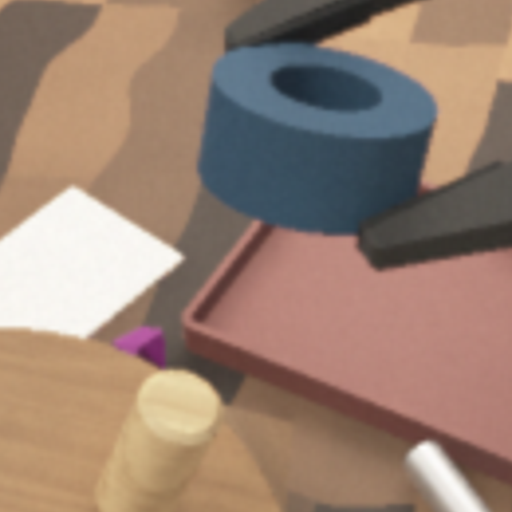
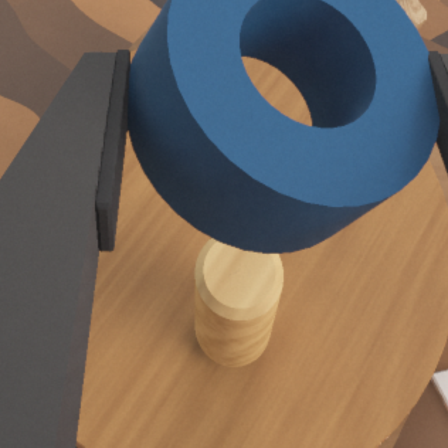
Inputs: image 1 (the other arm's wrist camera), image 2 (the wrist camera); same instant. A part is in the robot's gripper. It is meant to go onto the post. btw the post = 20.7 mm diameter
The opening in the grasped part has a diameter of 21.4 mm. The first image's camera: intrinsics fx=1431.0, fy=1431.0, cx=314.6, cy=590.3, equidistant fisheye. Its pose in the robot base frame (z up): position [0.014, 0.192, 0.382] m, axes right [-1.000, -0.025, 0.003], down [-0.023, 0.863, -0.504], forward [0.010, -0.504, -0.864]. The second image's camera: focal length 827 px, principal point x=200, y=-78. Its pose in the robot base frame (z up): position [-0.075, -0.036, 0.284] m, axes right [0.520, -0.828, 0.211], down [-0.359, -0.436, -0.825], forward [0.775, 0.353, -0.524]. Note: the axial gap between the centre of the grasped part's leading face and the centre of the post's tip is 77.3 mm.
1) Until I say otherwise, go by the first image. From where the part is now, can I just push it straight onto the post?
No. Swing the part's tail end 15° to the right and 14° nearer to the camera, pivoting on its leading end. Move the part 1.8 mm to the left. Then push it straight on.
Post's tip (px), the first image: x=183, y=402
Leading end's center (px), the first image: x=306, y=182
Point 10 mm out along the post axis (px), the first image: x=195, y=377
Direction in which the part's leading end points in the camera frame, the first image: [-0.18, 0.72, 0.67]
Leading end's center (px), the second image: x=251, y=116
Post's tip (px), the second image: x=239, y=270
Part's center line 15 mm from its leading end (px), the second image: x=293, y=73
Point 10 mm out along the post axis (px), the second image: x=241, y=255
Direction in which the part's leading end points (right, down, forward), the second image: [-0.35, 0.59, 0.73]
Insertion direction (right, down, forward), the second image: [-0.01, 0.65, 0.76]
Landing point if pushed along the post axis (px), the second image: x=234, y=276
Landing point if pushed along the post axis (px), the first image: x=190, y=405
